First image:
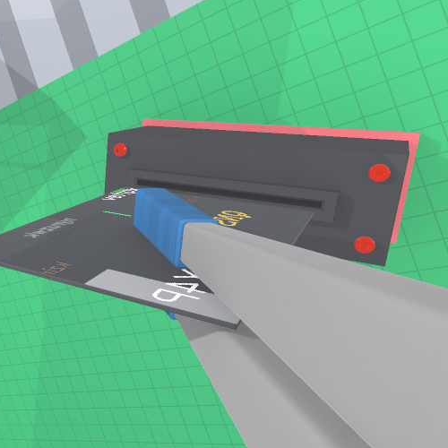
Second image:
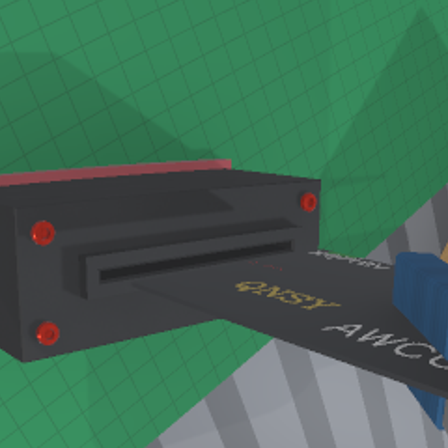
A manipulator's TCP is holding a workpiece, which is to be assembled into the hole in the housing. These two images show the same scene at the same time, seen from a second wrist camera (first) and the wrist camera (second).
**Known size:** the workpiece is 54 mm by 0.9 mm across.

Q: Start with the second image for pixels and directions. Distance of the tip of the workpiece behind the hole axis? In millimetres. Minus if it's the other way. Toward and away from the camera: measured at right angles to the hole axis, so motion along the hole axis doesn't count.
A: 0
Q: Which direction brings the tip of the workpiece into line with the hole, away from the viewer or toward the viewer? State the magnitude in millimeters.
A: 0 mm
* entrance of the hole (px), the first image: (219, 193)
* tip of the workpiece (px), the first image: (210, 199)
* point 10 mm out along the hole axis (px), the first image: (210, 198)
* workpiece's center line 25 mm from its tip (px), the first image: (183, 215)
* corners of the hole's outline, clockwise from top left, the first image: (137, 179), (320, 202), (319, 209), (137, 185)
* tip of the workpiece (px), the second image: (236, 265)
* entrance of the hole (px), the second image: (206, 259)
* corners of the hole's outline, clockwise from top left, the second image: (102, 271), (291, 241), (291, 249), (103, 280)
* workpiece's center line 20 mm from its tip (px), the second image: (304, 283)
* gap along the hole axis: 10 mm
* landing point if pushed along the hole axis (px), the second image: (207, 257)
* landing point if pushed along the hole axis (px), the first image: (218, 193)
